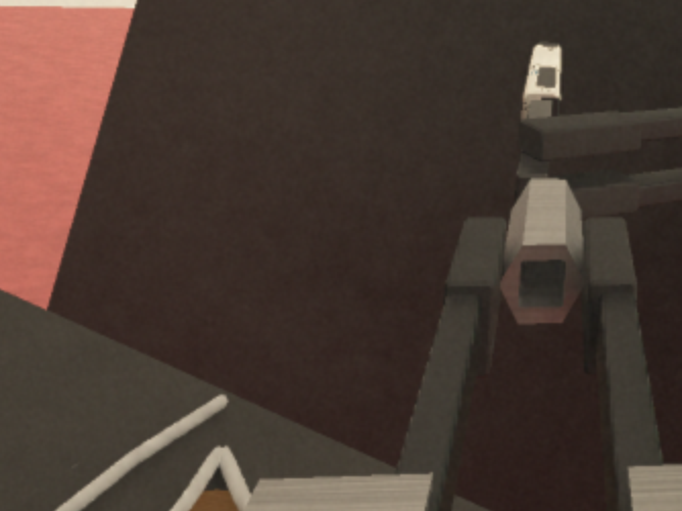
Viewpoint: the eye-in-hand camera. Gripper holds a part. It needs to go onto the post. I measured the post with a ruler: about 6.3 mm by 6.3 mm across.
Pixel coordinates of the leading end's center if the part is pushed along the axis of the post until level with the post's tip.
(547, 193)
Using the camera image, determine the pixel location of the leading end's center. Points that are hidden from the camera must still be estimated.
(546, 209)
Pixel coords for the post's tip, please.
(531, 191)
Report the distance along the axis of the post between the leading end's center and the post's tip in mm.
10.5 mm
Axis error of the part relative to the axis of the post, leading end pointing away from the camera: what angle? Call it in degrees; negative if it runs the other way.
0
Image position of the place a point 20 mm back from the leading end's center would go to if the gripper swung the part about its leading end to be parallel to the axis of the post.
(544, 247)
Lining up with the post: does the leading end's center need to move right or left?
Left
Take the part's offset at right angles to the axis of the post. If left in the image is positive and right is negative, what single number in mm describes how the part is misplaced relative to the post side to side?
-3.2 mm
